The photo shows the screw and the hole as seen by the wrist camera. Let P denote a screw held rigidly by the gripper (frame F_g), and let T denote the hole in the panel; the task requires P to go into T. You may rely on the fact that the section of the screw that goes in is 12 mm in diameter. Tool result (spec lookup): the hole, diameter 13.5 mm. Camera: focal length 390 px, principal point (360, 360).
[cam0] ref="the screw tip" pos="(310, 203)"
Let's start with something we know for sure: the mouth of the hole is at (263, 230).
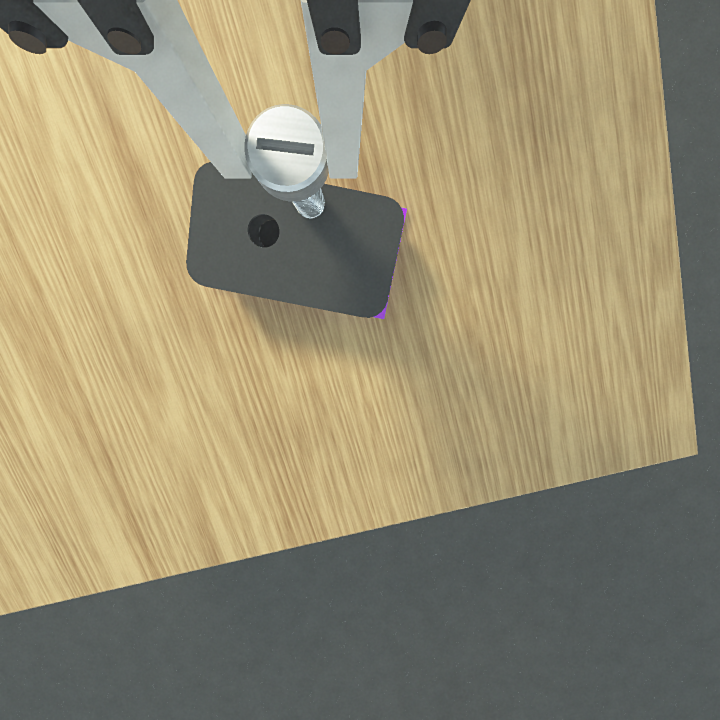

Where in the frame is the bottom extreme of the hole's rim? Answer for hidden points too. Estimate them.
(264, 247)

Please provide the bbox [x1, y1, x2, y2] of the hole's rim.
[247, 214, 279, 247]

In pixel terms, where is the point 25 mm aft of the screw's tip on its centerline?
(301, 183)

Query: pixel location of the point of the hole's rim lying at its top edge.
(262, 214)

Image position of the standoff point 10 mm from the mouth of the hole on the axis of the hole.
(257, 228)

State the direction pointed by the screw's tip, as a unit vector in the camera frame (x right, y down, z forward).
[0.00, -0.11, 0.99]

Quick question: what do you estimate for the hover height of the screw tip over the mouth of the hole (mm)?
2.9

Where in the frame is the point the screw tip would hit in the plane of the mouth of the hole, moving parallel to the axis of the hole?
(311, 205)

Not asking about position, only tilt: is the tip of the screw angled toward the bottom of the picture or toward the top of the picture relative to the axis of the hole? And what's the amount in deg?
6.3° down

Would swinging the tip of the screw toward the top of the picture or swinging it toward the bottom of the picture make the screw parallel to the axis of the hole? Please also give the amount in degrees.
6.3° up

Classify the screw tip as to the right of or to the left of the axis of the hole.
Right

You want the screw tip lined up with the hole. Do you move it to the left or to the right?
Left

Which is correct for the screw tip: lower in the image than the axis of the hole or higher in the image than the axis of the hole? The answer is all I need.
Higher
